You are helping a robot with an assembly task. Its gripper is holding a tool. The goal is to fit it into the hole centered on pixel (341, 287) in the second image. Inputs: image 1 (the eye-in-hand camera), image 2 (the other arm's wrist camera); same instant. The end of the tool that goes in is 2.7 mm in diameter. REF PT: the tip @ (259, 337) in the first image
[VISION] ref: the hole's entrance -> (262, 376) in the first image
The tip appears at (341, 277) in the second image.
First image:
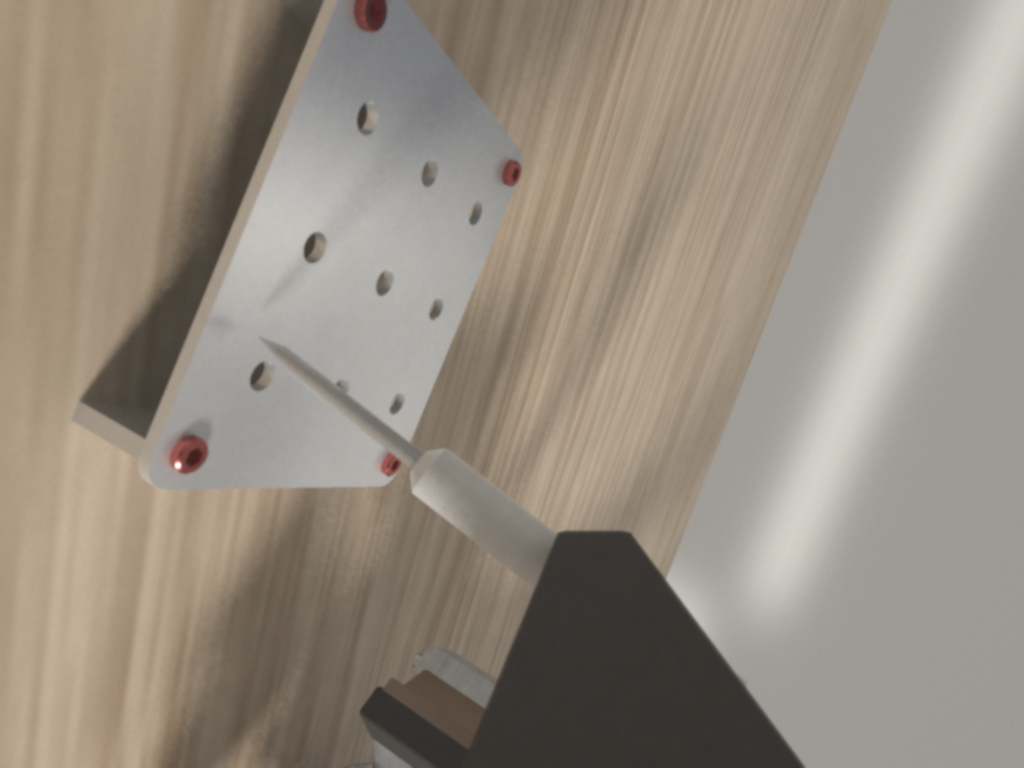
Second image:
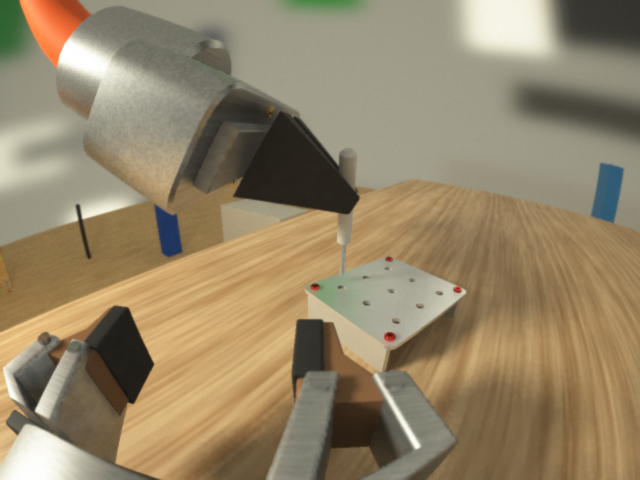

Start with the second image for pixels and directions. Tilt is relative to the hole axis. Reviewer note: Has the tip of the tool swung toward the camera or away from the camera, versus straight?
The tip has swung 22° away from the camera.
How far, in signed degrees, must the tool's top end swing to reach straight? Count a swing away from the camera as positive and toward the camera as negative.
+22°
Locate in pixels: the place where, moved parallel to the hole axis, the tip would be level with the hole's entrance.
(341, 280)
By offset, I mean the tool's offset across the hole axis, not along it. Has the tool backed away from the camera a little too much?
Yes
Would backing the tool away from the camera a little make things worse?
Yes
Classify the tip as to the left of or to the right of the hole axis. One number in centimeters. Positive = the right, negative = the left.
0.0
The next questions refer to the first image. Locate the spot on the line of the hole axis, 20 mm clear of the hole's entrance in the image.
(368, 428)
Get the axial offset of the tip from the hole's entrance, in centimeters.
0.2
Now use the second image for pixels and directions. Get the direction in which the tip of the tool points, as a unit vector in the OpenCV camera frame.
[0.02, 0.74, 0.68]
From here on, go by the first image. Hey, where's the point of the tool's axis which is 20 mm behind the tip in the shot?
(371, 425)
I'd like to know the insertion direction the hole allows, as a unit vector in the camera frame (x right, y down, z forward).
[-0.86, -0.36, 0.36]
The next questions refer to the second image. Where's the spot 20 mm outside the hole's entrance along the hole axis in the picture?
(343, 256)
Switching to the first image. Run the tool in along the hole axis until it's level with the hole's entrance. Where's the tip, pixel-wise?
(247, 331)
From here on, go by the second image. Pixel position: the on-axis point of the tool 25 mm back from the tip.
(343, 247)
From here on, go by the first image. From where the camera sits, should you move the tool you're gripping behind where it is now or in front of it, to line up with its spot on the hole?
Behind
